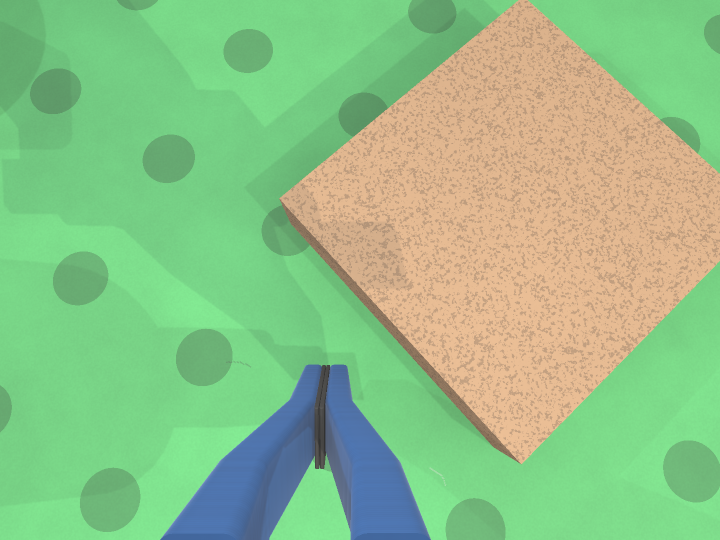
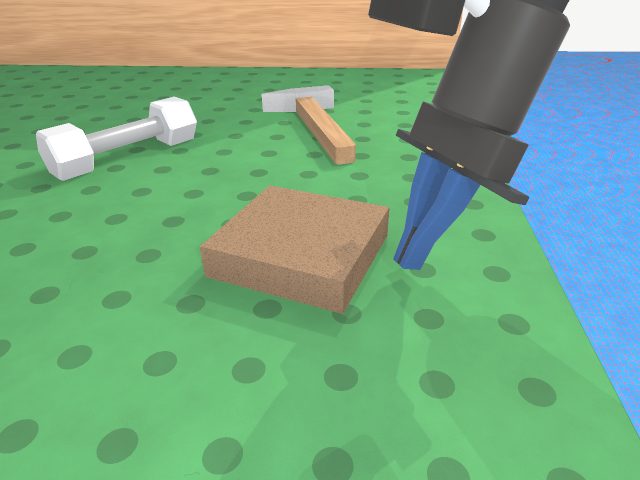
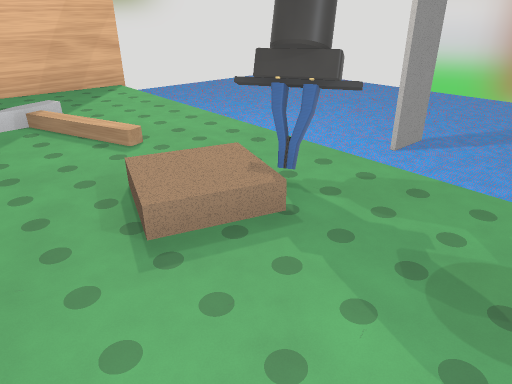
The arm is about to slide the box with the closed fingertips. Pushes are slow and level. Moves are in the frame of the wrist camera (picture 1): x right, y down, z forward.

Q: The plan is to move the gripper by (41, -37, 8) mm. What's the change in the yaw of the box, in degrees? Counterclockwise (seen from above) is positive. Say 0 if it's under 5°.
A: 0
